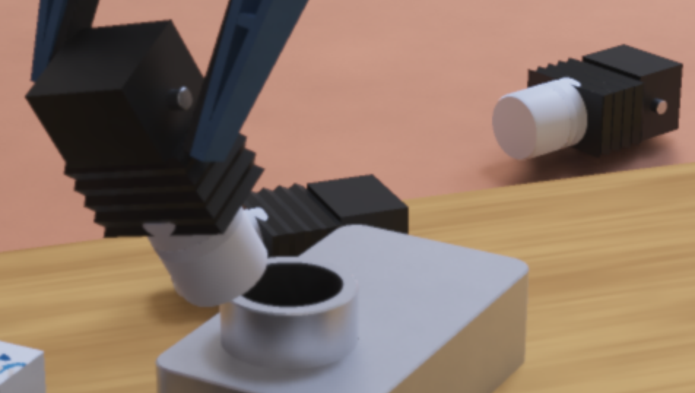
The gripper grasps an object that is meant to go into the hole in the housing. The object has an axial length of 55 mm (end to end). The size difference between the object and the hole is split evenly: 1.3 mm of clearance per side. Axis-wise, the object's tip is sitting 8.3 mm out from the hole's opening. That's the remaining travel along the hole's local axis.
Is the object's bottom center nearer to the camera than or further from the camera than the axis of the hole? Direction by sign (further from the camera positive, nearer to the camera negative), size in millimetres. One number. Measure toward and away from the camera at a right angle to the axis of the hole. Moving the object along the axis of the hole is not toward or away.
-13.7

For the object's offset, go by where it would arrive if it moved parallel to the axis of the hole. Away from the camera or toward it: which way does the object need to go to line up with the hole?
away

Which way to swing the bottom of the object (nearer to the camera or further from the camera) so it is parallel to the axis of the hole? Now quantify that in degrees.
nearer, 13°

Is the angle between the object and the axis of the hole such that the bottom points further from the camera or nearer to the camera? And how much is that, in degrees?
further, 13°

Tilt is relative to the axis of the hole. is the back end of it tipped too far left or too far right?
left

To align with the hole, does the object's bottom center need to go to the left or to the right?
right

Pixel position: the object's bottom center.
(225, 275)

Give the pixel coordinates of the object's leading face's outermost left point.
(185, 290)

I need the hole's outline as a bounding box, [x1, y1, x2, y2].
[237, 263, 340, 306]

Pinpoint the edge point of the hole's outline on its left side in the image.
(236, 284)

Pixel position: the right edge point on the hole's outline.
(341, 283)

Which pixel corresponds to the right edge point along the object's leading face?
(266, 259)

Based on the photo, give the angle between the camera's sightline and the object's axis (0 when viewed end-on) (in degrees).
57°

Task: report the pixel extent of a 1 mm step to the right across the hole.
4.9

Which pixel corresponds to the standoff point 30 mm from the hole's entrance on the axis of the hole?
(288, 145)

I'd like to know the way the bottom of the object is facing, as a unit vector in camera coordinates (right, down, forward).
[0.40, 0.73, 0.56]

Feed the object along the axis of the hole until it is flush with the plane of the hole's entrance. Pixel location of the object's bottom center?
(226, 313)

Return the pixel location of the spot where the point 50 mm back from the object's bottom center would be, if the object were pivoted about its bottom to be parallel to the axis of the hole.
(221, 30)
